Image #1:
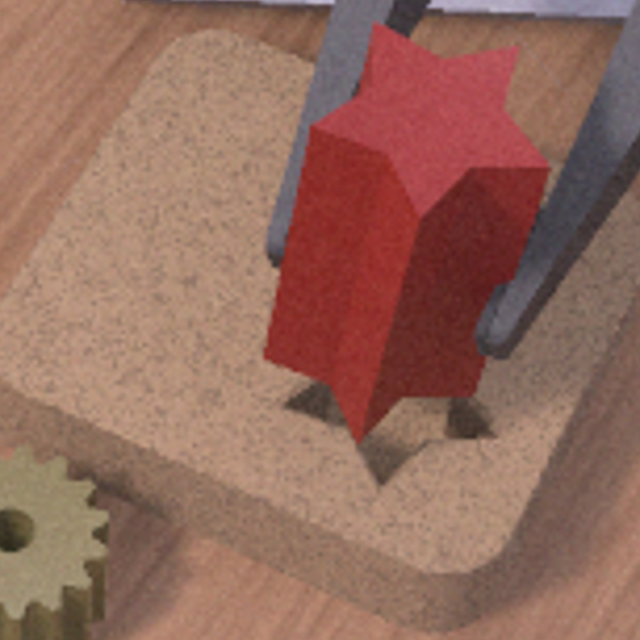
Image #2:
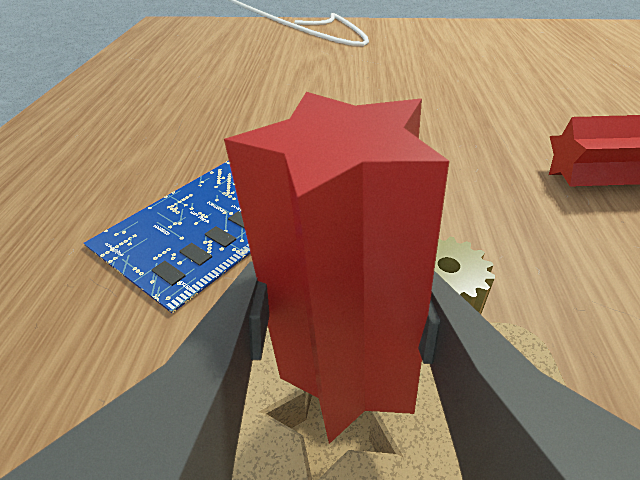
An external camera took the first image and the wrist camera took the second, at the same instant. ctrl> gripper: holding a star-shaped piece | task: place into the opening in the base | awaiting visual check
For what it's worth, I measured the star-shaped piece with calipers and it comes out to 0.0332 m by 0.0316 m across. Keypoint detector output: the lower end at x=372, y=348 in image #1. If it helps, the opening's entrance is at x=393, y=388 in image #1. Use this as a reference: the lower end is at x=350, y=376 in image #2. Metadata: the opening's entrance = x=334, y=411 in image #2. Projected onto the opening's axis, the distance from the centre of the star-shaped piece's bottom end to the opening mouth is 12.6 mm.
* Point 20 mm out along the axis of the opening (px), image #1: x=405, y=320
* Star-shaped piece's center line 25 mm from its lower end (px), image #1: x=394, y=266
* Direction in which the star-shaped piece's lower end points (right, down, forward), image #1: [-0.02, 0.52, 0.86]
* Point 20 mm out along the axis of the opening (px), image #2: x=335, y=369
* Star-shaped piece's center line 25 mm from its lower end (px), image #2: x=347, y=309
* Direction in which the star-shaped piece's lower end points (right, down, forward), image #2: [0.07, 0.76, 0.64]
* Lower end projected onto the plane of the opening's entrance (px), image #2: x=348, y=401
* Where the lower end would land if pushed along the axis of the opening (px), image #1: x=364, y=391
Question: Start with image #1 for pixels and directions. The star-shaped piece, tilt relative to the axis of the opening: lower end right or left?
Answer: Left
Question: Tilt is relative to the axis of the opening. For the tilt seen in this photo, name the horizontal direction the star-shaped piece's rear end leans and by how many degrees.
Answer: Right, 3°
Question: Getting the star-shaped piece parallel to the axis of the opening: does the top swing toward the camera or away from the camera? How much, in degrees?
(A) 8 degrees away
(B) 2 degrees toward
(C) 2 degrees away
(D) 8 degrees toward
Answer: C
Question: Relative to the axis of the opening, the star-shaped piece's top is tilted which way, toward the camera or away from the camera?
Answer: Toward
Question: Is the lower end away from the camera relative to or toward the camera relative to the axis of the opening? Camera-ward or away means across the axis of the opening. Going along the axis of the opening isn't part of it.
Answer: Toward
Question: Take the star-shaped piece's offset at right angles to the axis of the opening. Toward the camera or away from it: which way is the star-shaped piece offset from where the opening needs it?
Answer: Toward
